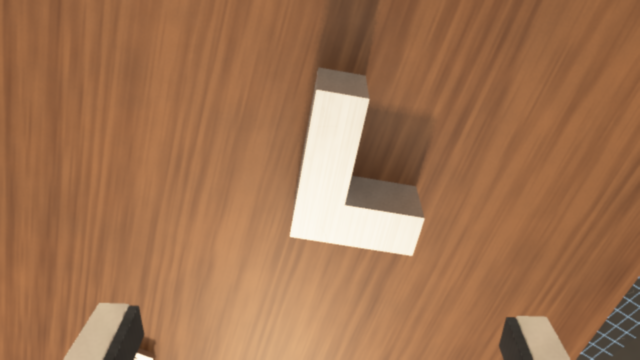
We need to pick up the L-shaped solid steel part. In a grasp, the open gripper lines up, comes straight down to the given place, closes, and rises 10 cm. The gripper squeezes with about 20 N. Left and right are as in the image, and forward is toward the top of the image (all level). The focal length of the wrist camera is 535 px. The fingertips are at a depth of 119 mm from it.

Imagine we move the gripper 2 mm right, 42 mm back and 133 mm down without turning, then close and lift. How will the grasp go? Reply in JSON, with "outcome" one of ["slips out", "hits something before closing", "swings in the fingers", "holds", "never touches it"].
{"outcome": "holds"}

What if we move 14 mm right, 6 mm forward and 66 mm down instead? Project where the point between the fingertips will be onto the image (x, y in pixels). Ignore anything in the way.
(368, 163)

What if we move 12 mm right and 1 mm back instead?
(374, 328)
